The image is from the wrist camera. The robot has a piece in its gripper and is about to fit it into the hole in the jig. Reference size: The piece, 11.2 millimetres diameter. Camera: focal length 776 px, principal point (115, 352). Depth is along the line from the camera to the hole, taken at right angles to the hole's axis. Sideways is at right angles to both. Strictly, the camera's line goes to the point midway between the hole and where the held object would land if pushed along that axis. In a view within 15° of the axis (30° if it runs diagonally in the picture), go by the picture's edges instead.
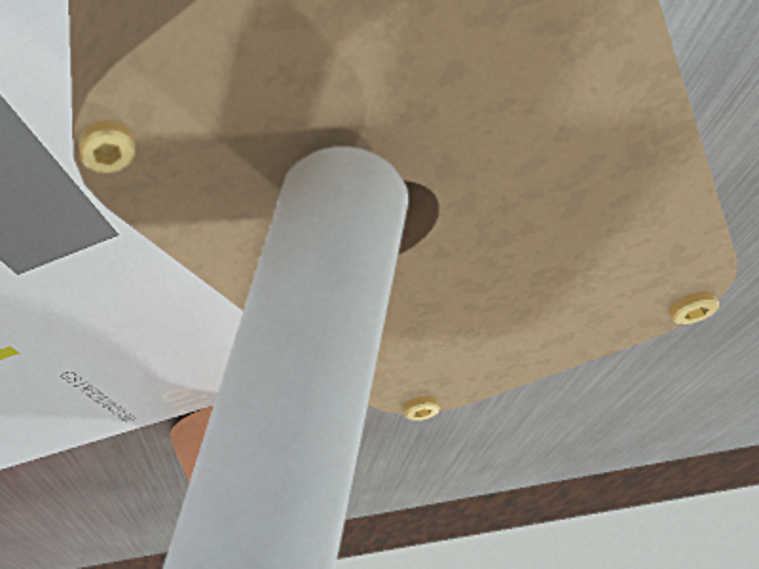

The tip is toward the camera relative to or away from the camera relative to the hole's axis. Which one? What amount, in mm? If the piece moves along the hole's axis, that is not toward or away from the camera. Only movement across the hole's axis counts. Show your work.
Tip at (345, 188), hole at (374, 225)
Gap along the axis ≈ 2.0 mm
Pushed straight in, it lands at (340, 173)
Its miss has a component of 60.2 px toward the camera
Scale that way ≈ 6.67 px/mm
Offset = 60.2 / 6.67 = 9.0 mm
Answer: toward, 9.0 mm
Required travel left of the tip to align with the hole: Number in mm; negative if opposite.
-1.6
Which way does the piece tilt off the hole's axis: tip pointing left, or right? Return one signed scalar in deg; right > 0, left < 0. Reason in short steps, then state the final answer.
Tip at (345, 188)
30 mm back along its center line: (270, 480)
If it were straight, that would be at (435, 493)
The difference has a component of 151.1 px left
At about 14.18 px/mm, that's 151.1 / 14.18 = 10.7 mm
Its tail end leans asin(10.7 / 30) = 21° that way, so its tip points right
Answer: 21
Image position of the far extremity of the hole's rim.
(384, 260)
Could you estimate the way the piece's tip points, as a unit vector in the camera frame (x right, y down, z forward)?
[0.32, -0.82, 0.48]
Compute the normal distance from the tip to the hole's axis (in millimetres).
9.2 mm
